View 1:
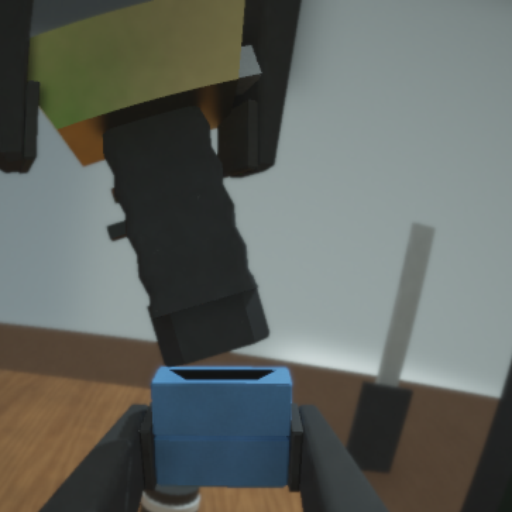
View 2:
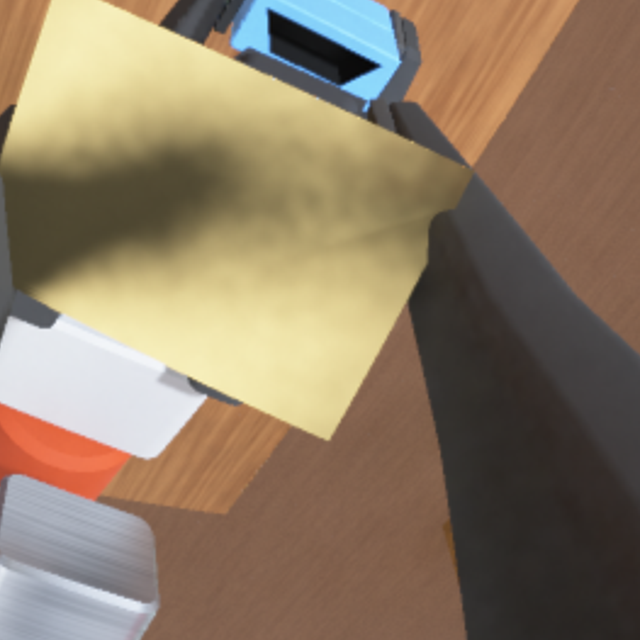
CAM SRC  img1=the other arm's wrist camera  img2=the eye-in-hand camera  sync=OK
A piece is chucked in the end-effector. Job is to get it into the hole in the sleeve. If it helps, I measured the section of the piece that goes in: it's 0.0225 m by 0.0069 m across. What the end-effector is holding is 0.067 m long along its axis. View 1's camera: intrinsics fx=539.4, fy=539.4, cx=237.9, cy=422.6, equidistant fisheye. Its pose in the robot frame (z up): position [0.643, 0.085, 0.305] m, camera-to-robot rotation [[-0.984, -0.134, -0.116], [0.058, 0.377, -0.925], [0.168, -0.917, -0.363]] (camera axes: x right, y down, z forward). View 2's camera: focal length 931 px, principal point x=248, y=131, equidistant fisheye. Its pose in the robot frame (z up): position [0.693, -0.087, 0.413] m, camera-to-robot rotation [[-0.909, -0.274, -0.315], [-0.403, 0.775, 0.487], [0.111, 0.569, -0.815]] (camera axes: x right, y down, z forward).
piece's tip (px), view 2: x=300, y=90
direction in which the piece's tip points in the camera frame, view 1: [0.28, 0.94, 0.21]
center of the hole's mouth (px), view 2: x=315, y=53
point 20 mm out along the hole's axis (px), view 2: x=318, y=109
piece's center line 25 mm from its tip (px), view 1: x=183, y=232
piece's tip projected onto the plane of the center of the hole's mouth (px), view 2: x=300, y=74
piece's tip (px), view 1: x=219, y=353

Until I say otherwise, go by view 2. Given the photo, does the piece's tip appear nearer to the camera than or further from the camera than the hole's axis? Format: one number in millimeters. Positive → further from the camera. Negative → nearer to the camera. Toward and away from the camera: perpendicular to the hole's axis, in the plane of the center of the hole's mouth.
4.0

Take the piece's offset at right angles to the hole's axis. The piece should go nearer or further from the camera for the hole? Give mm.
Nearer, 4.0 mm.
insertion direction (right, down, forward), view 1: [0.00, 0.93, 0.38]

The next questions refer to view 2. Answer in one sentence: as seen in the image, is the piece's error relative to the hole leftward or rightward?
Its error is leftward.
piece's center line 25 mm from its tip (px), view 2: x=273, y=125
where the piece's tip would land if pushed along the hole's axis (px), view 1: x=219, y=381

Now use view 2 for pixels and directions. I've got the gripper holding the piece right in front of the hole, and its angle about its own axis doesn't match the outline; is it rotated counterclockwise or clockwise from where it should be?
It's rotated 7° counterclockwise from where it should be.

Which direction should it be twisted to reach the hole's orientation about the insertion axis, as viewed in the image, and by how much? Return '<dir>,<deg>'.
clockwise,7

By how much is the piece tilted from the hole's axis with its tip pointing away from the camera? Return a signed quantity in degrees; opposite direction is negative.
17

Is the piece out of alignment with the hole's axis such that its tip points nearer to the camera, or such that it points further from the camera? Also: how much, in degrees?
17 degrees further
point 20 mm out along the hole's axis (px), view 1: x=221, y=278
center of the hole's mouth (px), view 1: x=222, y=374

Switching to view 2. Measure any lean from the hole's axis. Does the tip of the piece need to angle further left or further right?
Further left

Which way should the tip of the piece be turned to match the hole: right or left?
Left
